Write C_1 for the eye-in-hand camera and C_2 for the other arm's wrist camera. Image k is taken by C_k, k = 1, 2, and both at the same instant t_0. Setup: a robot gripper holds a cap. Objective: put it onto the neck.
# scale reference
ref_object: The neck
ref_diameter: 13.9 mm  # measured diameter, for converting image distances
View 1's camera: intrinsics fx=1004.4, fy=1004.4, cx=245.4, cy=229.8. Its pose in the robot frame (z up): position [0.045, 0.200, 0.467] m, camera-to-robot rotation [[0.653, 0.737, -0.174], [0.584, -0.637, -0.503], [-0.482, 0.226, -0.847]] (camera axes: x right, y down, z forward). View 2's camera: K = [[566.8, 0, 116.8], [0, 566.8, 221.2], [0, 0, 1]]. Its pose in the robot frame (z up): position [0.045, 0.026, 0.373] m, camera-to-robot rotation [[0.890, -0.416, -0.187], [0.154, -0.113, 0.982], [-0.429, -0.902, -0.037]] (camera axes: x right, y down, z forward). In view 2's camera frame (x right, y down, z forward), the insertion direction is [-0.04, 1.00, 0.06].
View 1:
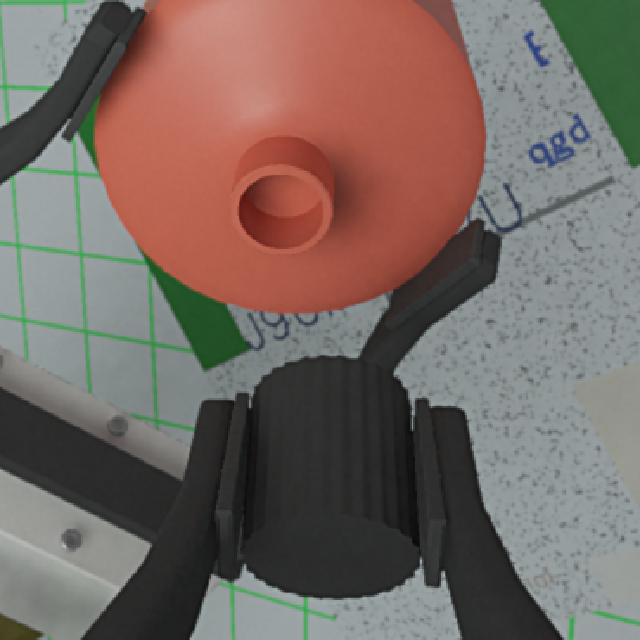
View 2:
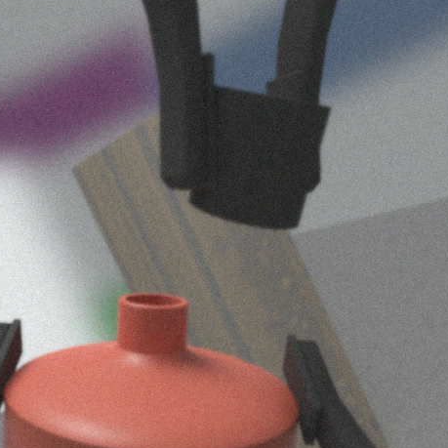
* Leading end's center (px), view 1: (330, 404)
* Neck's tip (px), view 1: (280, 212)
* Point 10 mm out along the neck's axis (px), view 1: (275, 251)
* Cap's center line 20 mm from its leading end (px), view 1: (330, 553)
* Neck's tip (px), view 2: (153, 299)
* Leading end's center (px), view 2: (242, 211)
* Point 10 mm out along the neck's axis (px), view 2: (155, 250)
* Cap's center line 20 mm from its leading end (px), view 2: (270, 99)
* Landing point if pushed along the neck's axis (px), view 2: (236, 315)
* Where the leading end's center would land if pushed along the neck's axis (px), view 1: (332, 317)
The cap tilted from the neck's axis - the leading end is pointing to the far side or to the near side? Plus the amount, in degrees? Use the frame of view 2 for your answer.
Far side, 11°
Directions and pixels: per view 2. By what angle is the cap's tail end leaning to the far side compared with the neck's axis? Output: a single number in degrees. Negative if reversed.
-11
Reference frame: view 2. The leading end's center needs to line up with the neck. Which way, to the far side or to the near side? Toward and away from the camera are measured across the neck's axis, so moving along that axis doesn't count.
Far side
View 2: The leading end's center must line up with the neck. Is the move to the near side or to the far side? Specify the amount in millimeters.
Far side, 8.9 mm
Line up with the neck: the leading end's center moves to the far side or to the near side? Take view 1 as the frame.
Near side
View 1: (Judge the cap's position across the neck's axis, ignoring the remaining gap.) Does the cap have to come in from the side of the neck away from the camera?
Yes
